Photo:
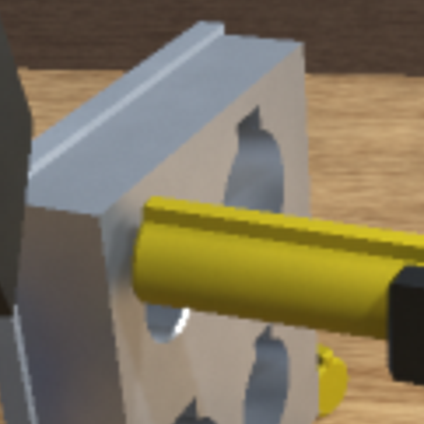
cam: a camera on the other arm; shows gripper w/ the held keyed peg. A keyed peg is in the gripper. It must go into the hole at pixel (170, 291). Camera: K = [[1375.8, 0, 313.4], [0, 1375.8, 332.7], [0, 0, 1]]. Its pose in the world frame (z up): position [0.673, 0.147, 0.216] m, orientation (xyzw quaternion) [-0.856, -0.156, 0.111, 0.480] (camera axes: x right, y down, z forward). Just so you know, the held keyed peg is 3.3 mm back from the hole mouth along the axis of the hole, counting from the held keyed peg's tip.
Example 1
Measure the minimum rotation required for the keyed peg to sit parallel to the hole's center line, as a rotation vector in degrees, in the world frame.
[0, -6, -11]
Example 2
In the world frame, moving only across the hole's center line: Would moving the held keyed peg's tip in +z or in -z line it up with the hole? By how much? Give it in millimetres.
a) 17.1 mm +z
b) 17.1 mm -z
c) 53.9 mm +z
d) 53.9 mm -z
b
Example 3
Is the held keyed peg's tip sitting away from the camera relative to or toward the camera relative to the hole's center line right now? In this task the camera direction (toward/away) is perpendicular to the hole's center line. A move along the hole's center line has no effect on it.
toward
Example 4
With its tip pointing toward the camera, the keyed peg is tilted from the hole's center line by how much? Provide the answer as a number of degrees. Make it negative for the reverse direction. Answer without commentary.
12
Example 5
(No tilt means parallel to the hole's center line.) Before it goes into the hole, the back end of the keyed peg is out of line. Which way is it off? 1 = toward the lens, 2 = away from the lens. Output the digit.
2
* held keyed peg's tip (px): (143, 255)
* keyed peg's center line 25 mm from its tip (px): (260, 273)
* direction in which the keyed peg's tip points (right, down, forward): [-0.98, -0.15, 0.14]
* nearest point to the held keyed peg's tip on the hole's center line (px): (183, 293)
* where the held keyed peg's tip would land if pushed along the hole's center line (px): (129, 253)
